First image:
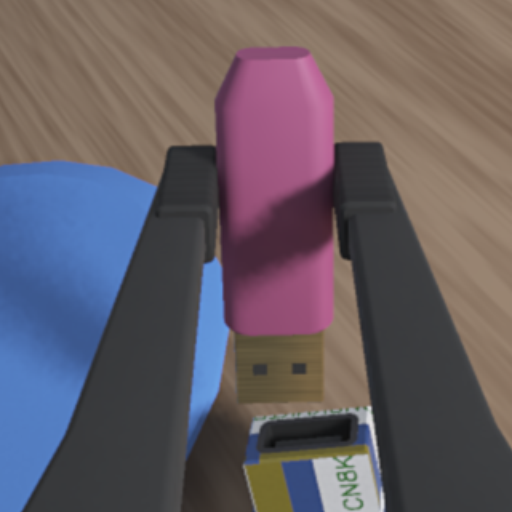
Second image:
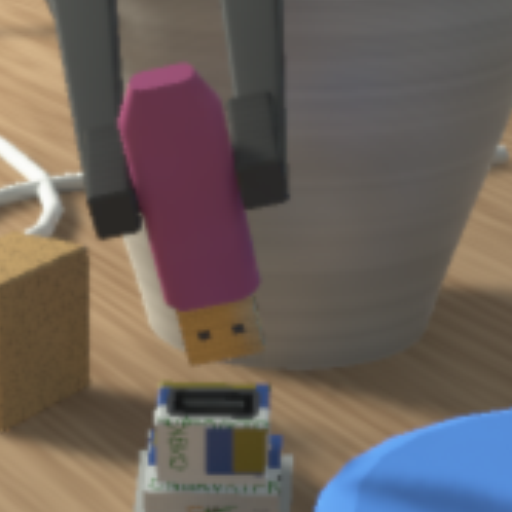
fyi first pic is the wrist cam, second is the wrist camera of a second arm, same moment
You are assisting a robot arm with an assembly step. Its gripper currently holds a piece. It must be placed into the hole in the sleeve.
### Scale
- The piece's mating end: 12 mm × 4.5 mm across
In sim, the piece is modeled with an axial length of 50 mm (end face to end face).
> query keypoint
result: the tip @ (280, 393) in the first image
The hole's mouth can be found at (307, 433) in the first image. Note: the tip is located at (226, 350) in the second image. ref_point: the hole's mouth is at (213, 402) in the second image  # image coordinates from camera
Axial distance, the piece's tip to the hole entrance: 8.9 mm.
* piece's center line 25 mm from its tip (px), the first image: (276, 235)
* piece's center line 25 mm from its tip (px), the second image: (196, 223)
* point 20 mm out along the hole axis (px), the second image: (212, 303)
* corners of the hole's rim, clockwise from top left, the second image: (174, 390), (253, 393), (252, 414), (172, 412)
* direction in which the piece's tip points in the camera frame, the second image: [0.22, 0.66, 0.72]
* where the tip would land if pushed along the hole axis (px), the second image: (226, 393)
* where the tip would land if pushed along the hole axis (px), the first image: (292, 444)

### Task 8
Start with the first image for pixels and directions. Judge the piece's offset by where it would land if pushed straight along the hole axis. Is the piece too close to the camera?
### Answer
Yes.

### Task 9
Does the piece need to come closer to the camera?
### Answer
No.

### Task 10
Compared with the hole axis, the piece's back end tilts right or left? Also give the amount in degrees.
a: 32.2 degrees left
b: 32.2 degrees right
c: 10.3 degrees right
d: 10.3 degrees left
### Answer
c

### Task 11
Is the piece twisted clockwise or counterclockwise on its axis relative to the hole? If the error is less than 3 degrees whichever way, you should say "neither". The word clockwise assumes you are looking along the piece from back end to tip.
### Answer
counterclockwise

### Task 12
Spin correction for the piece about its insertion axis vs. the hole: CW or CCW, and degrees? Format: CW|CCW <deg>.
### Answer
CW 7.2

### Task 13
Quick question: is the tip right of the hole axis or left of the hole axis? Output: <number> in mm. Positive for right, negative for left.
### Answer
-2.5

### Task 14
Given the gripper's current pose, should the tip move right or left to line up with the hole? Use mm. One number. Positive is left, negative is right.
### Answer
-2.5

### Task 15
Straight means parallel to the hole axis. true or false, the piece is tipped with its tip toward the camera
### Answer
false
